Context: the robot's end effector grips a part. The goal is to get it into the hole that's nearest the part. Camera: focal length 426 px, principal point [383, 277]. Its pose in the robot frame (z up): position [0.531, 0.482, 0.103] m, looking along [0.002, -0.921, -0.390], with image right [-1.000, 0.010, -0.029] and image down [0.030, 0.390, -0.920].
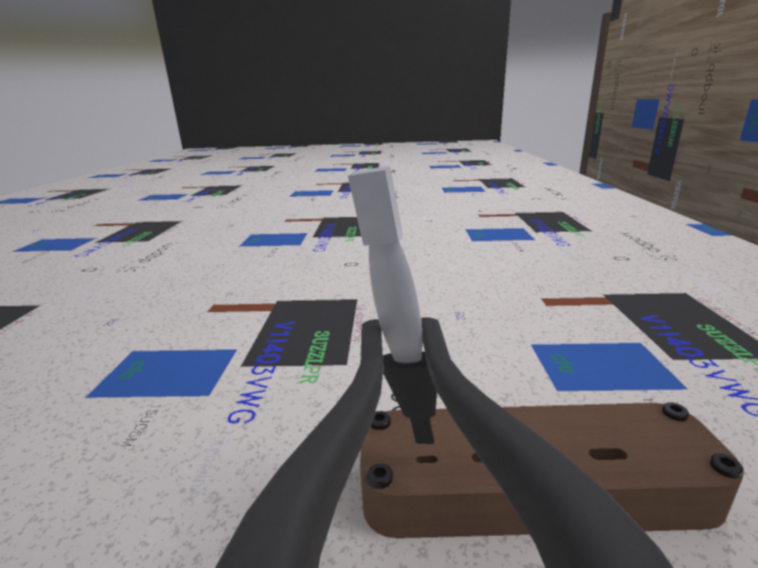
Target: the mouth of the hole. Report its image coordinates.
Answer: [426, 459]
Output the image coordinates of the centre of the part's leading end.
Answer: [424, 441]
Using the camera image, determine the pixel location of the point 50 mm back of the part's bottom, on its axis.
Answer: [389, 270]
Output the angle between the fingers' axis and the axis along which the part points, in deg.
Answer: 90°
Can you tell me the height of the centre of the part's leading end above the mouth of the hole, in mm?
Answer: 8 mm
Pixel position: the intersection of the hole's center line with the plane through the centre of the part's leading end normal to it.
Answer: [427, 437]
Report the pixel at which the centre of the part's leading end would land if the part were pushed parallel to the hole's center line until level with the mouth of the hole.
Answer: [424, 463]
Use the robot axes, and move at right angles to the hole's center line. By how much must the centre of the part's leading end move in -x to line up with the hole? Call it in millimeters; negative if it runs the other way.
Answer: +1
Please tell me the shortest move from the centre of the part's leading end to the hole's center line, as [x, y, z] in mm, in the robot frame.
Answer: [-0.7, -1.5, 0.0]
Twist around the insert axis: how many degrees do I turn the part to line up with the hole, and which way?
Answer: 16°, counterclockwise
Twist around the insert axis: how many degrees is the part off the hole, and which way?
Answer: 16°, clockwise
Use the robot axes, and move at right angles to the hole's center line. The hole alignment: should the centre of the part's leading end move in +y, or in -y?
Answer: -y
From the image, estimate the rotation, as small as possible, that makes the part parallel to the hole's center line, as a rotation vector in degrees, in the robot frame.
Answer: [0, -9, 0]
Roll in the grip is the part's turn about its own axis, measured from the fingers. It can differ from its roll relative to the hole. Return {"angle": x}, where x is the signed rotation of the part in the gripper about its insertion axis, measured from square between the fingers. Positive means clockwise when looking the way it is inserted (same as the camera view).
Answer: {"angle": 18}
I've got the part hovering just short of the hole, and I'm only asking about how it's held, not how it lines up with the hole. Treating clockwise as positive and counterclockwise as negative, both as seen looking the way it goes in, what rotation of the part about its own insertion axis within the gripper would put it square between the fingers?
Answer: -18°
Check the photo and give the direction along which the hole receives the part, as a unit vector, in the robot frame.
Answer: [0.00, 0.00, -1.00]
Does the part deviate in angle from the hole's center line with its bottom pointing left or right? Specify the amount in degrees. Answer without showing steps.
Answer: right, 9°
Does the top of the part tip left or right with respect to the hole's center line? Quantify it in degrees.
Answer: left, 9°
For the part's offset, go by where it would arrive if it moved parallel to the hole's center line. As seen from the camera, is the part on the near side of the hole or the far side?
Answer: near
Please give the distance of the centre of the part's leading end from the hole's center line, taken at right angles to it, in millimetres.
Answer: 2 mm
